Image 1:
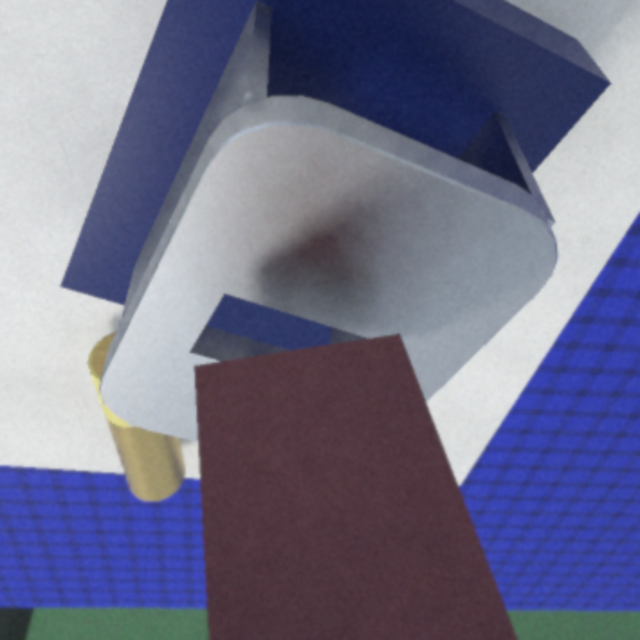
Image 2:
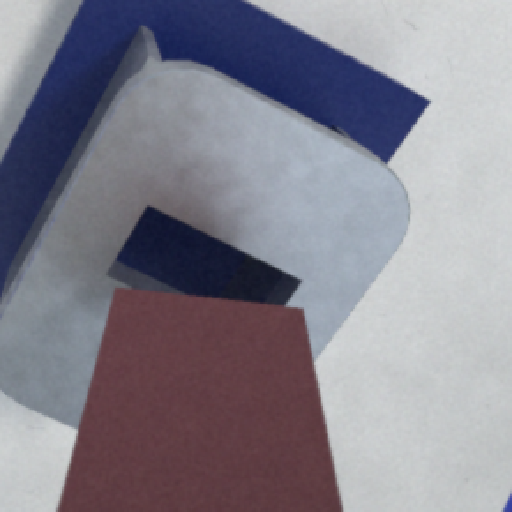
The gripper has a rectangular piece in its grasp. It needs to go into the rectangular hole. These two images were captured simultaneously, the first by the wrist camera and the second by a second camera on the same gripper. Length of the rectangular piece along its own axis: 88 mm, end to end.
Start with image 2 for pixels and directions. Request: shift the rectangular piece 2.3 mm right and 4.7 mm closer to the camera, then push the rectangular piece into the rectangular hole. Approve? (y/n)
No. Tilt the rectangular piece's rear end 9° right, pivoting on its tip. Turn it 27° clockwise, as seen from its rear end. Then make that move, and guide it straight in.

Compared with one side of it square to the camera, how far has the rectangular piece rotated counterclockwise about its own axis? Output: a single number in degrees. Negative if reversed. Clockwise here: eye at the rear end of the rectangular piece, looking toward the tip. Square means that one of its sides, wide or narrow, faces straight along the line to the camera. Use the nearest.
-1
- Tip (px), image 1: (300, 380)
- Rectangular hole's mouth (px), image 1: (294, 350)
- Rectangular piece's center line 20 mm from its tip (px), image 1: (324, 495)
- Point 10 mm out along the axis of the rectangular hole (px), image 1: (295, 397)
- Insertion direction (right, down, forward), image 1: [-0.03, -0.63, 0.77]
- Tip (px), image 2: (204, 334)
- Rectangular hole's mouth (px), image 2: (203, 277)
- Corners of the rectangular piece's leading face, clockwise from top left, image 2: (115, 287), (303, 308), (295, 382), (114, 358)
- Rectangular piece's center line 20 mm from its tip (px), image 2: (201, 421)
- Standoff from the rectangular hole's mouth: 10.4 mm
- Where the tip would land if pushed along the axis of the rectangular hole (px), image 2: (197, 300)
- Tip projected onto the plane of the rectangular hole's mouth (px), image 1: (300, 331)

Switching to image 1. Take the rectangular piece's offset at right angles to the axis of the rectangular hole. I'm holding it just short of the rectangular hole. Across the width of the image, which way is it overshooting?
To the right.

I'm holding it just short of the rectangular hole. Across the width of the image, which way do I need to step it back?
To the left.
